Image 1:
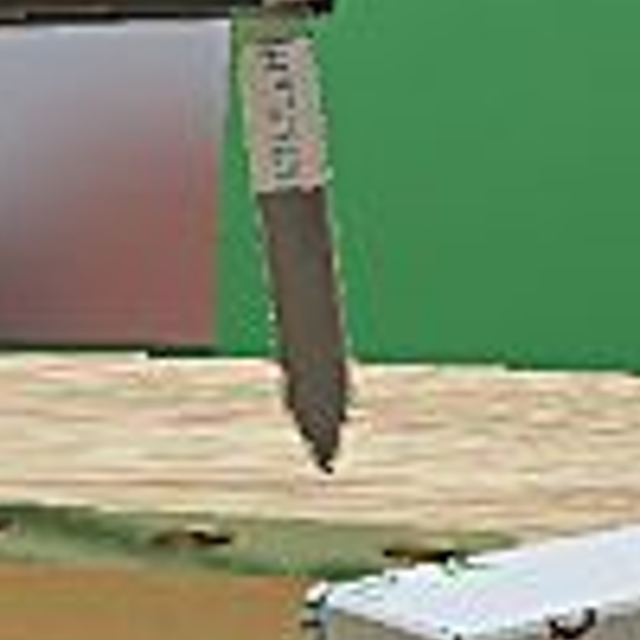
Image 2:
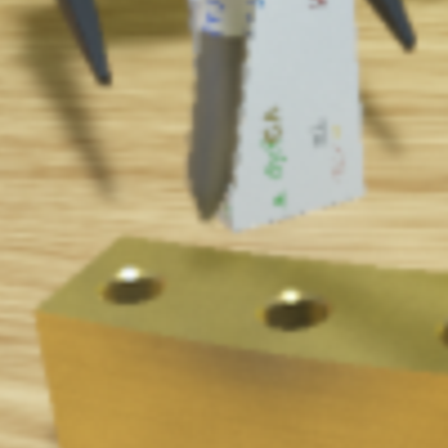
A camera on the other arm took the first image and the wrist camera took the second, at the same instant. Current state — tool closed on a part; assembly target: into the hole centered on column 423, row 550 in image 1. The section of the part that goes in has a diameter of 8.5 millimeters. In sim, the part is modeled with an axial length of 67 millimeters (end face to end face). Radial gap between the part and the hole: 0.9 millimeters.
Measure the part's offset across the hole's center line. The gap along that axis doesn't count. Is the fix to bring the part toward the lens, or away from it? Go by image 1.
Away from the lens, 5.3 mm.
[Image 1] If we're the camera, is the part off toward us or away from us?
toward us
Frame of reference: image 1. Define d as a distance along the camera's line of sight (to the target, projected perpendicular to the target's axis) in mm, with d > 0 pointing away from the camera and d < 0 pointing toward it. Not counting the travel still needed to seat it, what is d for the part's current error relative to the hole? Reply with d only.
-5.3
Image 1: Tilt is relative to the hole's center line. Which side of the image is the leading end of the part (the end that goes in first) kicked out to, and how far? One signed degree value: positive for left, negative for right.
-10°
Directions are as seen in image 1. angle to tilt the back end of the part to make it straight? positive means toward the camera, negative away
-2°
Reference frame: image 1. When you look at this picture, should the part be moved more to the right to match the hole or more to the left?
right
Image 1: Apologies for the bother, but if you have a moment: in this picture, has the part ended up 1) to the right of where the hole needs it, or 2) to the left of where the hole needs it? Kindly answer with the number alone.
2
